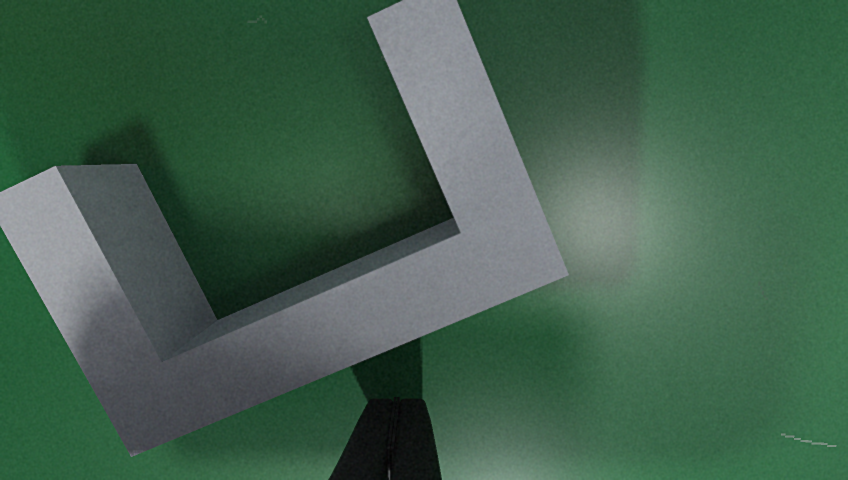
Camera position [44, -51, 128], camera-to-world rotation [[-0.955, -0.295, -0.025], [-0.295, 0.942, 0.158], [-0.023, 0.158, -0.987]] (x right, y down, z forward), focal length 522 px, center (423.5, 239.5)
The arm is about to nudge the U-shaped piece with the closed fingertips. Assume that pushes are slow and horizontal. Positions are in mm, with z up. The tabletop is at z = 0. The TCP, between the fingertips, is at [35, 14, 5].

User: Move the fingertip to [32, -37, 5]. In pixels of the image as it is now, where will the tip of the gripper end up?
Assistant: [470, 228]

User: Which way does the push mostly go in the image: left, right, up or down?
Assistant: up

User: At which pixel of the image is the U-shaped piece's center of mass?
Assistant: [310, 259]

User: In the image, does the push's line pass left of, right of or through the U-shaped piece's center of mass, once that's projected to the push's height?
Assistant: Right of it

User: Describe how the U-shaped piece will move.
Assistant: It slides, and turns counterclockwise by about 15° (seen from above).

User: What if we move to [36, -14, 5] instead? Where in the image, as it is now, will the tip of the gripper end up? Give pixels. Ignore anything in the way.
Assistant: [426, 311]
